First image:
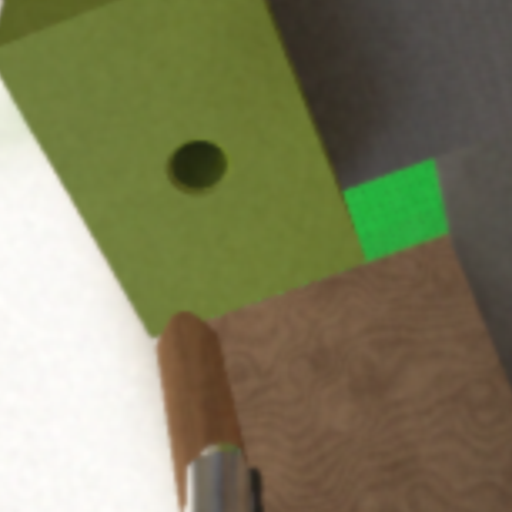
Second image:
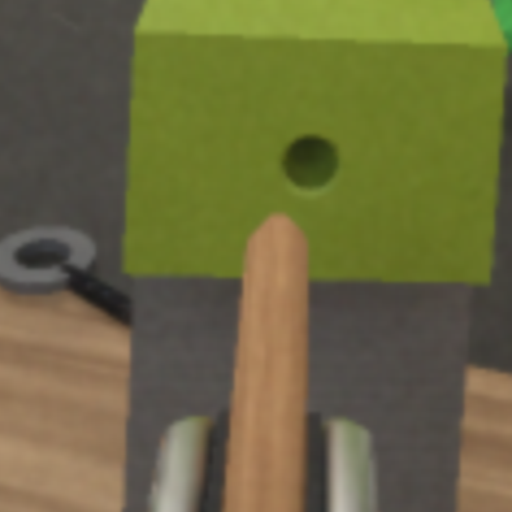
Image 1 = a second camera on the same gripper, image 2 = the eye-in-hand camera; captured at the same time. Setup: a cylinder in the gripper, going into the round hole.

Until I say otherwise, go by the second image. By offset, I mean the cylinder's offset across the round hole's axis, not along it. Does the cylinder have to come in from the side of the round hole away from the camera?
No
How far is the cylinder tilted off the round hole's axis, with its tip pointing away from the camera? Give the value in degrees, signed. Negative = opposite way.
-5
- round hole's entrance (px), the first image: (199, 167)
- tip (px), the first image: (183, 323)
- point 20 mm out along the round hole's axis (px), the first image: (209, 265)
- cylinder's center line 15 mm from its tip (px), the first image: (202, 425)
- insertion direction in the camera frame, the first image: [-0.11, -0.49, 0.86]
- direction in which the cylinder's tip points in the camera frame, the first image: [-0.19, -0.45, 0.87]
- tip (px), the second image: (278, 227)
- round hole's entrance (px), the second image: (310, 165)
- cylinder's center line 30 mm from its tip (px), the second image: (267, 448)
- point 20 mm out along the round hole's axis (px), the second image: (309, 252)
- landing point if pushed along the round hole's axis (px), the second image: (284, 130)
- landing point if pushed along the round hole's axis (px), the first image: (176, 201)
